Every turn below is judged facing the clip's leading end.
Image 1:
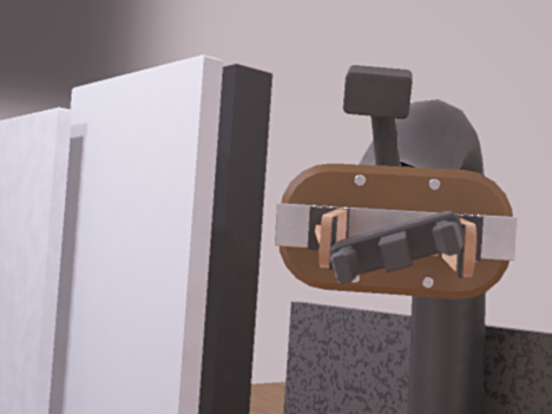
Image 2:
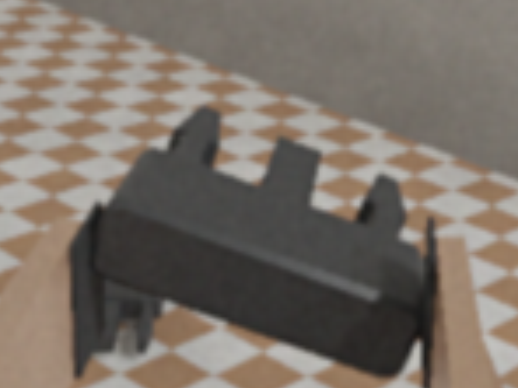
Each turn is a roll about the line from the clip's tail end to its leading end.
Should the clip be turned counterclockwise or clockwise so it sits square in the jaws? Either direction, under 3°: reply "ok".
clockwise
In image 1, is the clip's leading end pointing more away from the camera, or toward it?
toward
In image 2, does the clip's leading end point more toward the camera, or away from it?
away
